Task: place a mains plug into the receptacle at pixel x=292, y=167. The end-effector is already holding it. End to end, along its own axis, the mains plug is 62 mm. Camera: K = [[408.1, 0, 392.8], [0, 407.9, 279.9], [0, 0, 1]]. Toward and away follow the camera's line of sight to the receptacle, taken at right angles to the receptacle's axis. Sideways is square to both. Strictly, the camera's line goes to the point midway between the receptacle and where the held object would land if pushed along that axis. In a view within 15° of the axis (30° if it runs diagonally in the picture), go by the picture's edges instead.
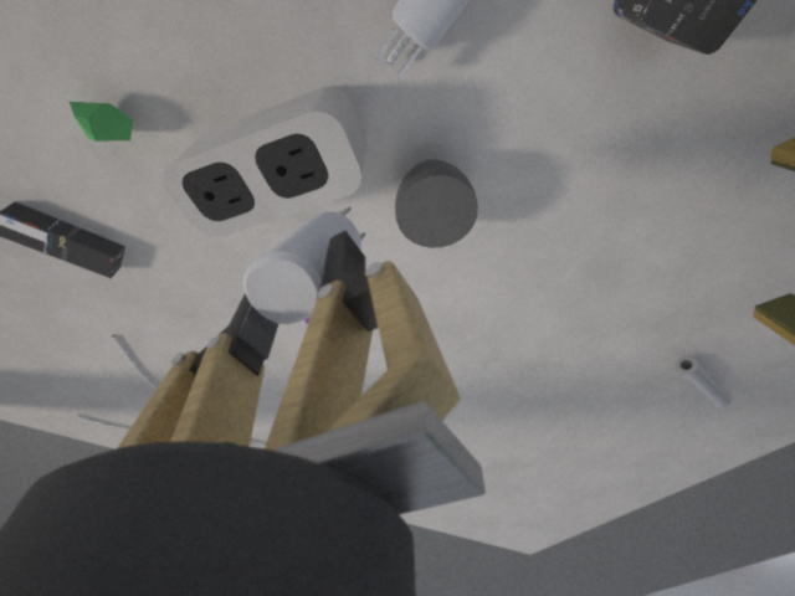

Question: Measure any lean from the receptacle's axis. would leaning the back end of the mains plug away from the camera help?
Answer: yes

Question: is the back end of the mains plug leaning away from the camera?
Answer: no

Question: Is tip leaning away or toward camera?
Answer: away

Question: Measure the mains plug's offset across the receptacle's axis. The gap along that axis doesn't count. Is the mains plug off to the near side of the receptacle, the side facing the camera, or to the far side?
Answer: far

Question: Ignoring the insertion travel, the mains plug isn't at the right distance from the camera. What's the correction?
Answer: Bring it closer to the camera.

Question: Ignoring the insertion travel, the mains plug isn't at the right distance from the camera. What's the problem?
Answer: It's too far from the camera.

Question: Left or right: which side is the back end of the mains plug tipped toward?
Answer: Left

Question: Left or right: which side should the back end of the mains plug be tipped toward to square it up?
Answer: Right

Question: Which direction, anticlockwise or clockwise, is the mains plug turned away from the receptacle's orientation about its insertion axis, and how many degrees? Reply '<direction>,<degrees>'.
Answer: anticlockwise,10

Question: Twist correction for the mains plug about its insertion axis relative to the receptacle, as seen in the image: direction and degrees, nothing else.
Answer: clockwise 10°

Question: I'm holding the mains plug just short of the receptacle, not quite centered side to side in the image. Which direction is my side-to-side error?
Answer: Rightward.

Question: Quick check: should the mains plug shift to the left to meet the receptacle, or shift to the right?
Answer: It should shift to the left.

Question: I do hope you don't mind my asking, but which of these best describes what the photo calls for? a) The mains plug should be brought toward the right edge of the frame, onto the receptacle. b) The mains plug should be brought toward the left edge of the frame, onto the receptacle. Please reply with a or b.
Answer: b
